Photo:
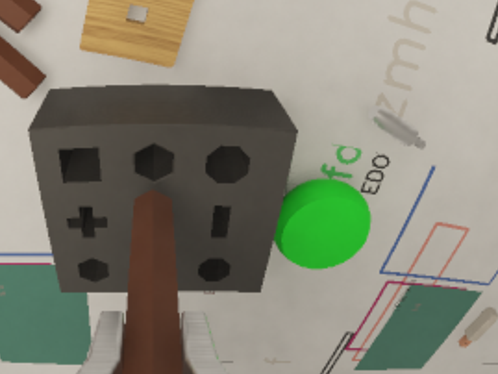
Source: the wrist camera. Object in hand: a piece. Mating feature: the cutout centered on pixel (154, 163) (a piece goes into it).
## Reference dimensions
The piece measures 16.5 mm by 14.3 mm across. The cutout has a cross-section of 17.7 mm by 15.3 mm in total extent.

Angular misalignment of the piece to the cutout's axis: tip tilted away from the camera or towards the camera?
Away
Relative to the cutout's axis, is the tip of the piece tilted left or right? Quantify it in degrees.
0°
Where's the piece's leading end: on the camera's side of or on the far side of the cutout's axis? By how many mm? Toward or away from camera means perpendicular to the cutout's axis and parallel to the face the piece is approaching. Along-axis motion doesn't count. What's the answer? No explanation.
12.5 mm to the far side
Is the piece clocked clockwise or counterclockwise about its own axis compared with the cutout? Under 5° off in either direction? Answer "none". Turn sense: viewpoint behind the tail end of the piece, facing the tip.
none
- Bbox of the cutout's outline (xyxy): [134, 145, 173, 181]
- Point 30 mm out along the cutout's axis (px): [154, 207]
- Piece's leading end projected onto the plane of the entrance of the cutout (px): [152, 189]
